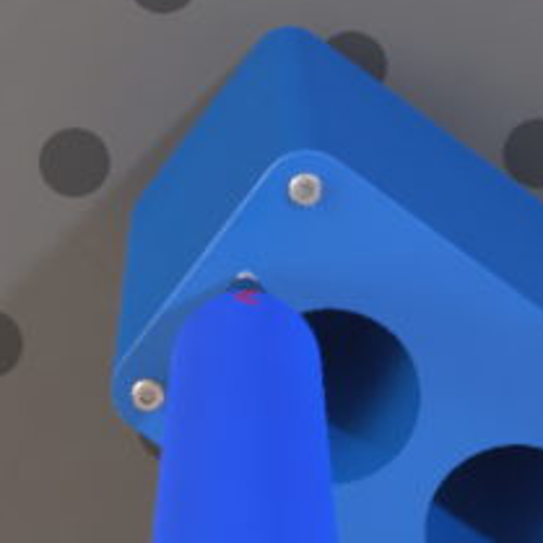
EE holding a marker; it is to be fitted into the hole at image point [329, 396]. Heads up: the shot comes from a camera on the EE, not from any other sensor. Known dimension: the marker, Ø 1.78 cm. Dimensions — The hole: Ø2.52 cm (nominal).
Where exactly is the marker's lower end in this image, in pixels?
(246, 277)

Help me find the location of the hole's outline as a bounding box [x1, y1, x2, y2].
[237, 308, 420, 485]

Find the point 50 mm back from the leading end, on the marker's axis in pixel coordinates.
(245, 455)

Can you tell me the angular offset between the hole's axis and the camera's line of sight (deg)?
29 degrees

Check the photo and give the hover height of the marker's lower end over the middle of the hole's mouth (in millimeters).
2 mm

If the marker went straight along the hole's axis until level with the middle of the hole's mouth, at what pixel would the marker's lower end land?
(245, 270)

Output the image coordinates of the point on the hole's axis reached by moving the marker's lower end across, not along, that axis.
(330, 405)

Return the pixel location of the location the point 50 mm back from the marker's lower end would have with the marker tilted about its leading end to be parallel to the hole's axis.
(254, 491)

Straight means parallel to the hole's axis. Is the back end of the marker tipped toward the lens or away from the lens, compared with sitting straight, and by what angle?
Toward the lens, 5°

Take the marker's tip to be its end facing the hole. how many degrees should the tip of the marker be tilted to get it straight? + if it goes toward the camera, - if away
+5°

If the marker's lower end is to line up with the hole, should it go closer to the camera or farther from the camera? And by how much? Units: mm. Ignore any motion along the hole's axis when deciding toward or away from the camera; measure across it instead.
Farther, 19 mm

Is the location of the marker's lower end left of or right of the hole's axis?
Left

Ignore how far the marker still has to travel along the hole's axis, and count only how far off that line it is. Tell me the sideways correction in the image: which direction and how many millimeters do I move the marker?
Right, 10 mm
